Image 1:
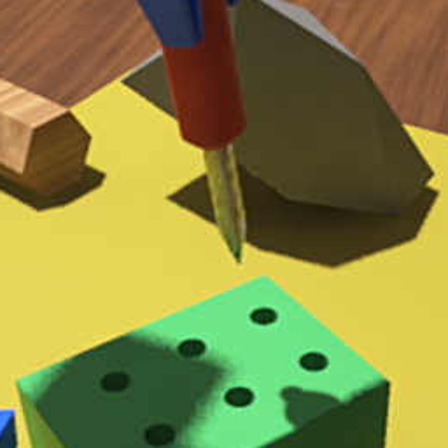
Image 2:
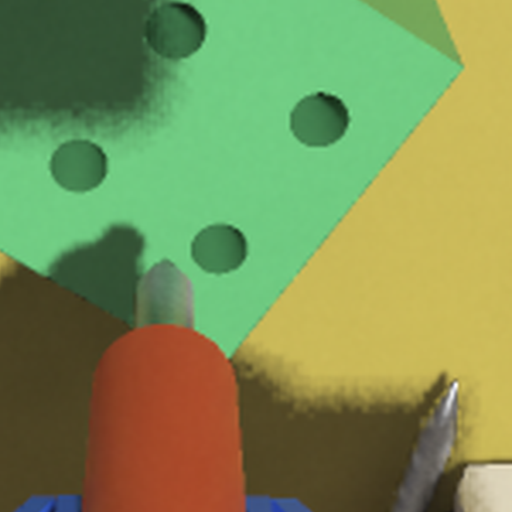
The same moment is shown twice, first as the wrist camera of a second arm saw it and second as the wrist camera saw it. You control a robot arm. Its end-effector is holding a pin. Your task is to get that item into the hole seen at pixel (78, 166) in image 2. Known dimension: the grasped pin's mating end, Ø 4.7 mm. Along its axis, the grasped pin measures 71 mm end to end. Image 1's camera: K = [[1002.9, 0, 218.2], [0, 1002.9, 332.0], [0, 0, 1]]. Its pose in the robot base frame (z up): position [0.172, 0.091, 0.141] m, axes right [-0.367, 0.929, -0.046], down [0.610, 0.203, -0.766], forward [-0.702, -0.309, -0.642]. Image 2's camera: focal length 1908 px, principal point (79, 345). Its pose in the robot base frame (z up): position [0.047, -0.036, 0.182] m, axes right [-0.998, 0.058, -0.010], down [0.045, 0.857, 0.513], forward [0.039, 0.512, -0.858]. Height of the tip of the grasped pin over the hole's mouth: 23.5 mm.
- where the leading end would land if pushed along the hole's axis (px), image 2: (157, 142)
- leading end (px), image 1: (239, 263)
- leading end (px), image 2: (164, 261)

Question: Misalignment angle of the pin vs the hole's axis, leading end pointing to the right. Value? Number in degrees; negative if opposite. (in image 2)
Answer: 1.7
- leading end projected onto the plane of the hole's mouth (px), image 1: (243, 367)

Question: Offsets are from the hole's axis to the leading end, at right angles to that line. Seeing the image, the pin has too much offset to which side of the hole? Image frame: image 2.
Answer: The right

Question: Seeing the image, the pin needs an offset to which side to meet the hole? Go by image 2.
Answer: The left

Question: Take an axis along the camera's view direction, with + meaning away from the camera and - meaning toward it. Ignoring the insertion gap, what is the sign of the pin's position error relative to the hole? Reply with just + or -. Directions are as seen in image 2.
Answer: -
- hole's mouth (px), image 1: (239, 397)
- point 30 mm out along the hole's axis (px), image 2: (75, 326)
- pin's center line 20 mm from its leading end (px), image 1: (218, 158)
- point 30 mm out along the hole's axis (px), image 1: (233, 258)
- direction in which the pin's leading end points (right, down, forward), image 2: [0.04, -0.41, 0.91]

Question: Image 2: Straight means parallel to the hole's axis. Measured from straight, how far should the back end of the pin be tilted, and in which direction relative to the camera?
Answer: 6.9°, away from the camera

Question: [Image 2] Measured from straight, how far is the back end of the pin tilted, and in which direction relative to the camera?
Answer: 6.9°, toward the camera
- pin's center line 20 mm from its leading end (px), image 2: (164, 360)
